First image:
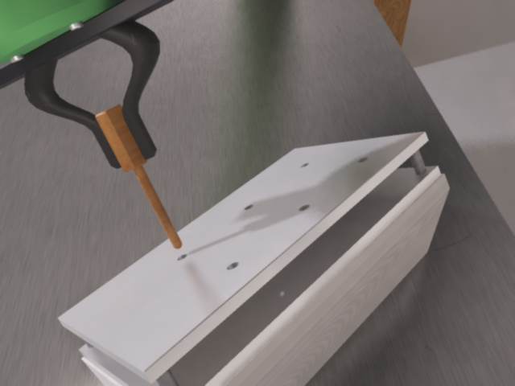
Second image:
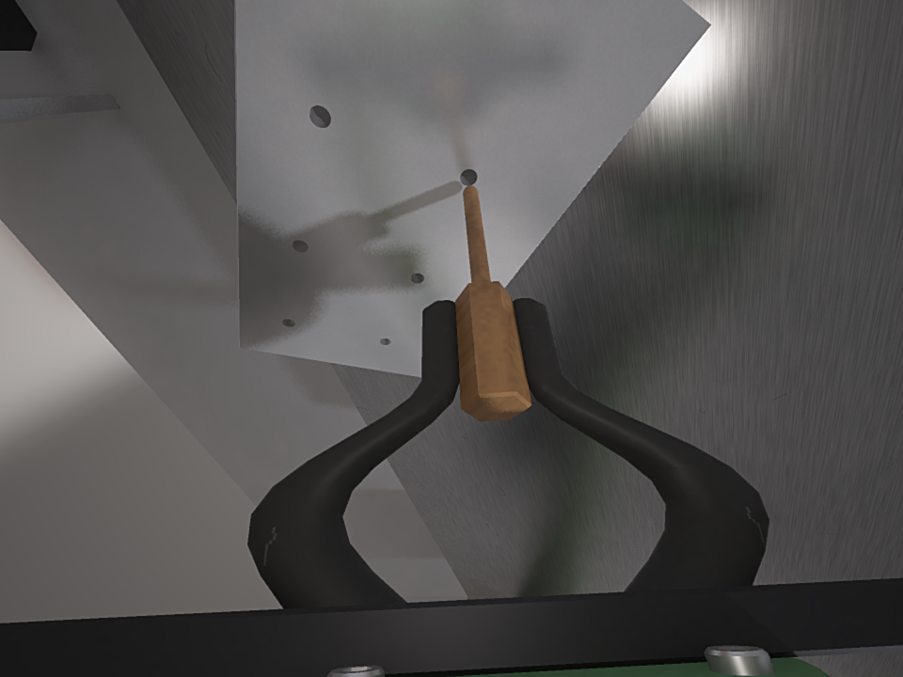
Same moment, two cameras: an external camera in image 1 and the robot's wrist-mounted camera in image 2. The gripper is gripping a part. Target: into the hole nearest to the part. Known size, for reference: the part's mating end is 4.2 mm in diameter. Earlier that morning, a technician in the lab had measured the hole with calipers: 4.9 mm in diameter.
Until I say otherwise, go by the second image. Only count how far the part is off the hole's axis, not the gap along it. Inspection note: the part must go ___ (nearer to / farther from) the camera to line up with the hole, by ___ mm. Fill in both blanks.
Nearer to, 1 mm
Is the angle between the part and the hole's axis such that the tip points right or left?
right
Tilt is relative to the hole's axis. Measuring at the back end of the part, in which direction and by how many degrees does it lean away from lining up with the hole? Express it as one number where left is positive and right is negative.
+2.0°
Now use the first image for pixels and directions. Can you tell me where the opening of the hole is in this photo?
(182,257)
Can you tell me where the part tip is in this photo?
(179,248)
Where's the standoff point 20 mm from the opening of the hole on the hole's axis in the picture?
(160,218)
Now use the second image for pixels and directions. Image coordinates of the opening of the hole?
(468,177)
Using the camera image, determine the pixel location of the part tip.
(470,189)
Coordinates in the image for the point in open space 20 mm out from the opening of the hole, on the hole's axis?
(476,221)
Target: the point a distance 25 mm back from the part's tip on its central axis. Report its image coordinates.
(477,249)
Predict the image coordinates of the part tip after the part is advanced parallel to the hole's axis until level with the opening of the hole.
(468,181)
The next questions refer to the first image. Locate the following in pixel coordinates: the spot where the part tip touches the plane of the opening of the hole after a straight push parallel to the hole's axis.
(183,255)
